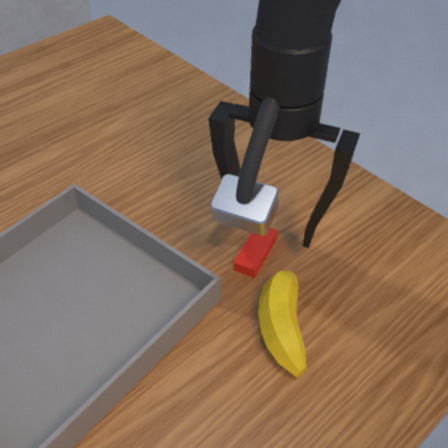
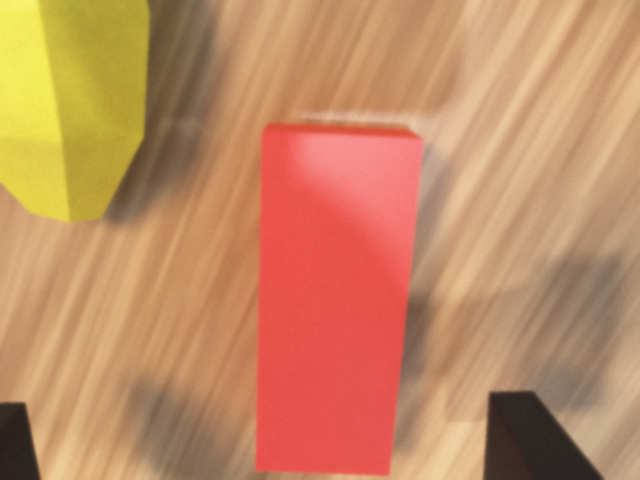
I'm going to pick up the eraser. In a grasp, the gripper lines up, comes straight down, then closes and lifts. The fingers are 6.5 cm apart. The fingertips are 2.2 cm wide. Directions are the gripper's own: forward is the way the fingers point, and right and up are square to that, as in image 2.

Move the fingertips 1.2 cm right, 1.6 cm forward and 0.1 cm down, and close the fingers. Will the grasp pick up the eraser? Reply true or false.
true
